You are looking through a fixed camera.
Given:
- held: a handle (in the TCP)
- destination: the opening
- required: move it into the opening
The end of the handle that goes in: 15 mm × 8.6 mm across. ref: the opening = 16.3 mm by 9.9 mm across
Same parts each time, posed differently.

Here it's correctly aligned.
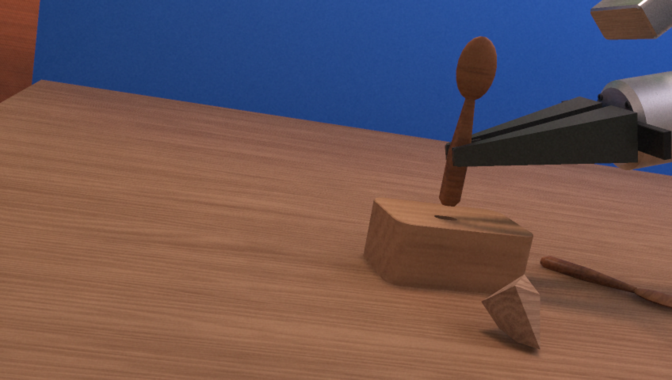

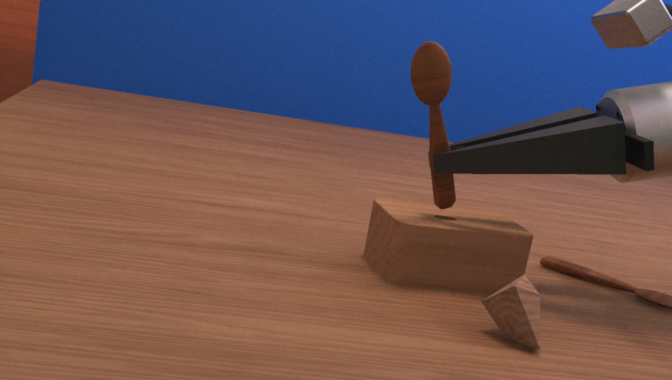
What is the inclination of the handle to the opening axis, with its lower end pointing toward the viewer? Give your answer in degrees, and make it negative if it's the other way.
-13

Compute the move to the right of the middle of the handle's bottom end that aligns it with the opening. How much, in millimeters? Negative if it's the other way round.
1.4

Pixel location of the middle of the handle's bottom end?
(445, 207)
